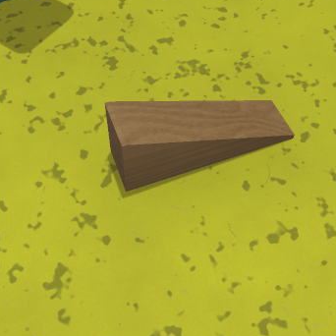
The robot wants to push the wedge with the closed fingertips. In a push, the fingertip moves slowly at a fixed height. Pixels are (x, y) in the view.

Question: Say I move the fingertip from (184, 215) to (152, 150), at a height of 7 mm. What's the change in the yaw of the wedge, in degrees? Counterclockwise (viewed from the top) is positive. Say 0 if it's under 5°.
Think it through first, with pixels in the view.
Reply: In the view, it goes mostly up.
The center of mass is at (181, 137). Projected to the push's height, it's at (180, 144).
The push's line passes left of the center of mass.
Pushing up, left of the center of mass, turns it clockwise.
Answer: -39
